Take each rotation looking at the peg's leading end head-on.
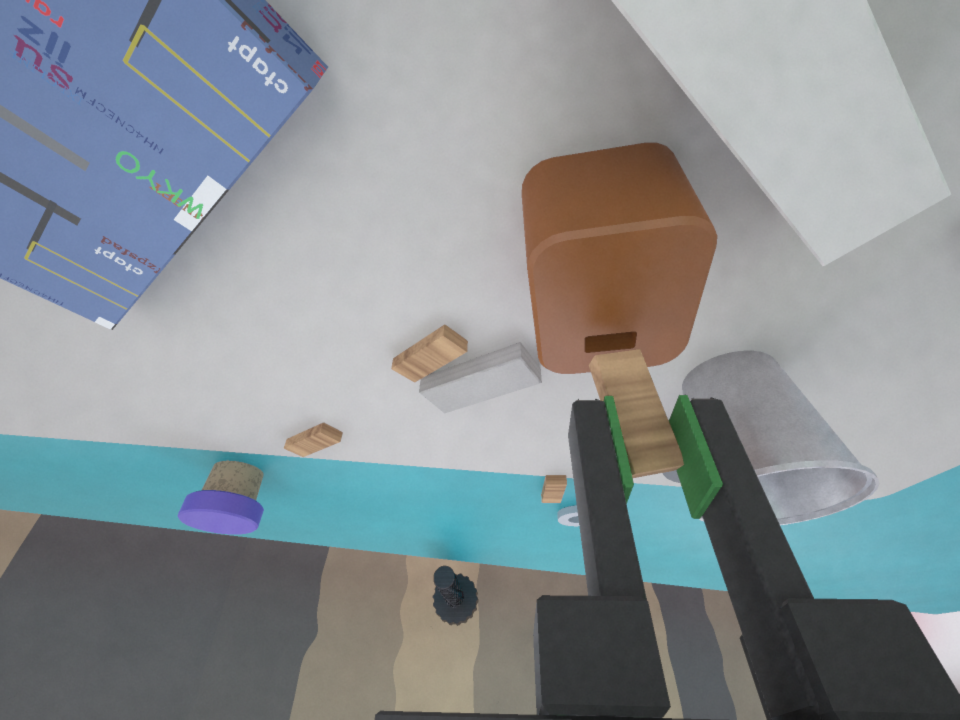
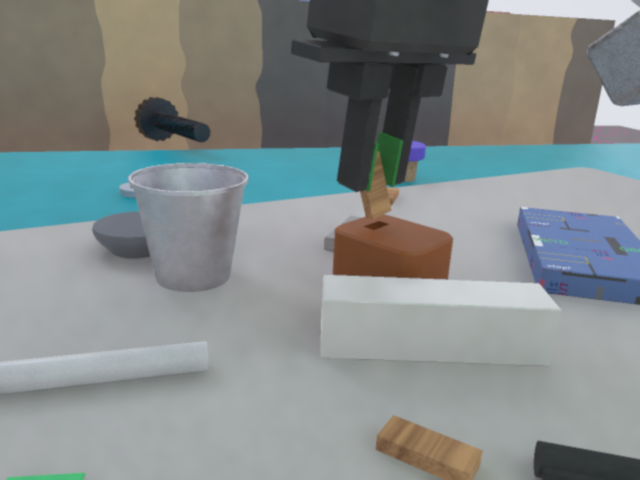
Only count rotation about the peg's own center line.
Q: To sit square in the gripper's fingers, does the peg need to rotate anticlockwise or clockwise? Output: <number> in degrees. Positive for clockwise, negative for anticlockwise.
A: 7.3
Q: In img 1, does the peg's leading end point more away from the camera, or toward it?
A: away
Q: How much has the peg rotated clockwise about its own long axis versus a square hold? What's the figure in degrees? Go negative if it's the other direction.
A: -7.3
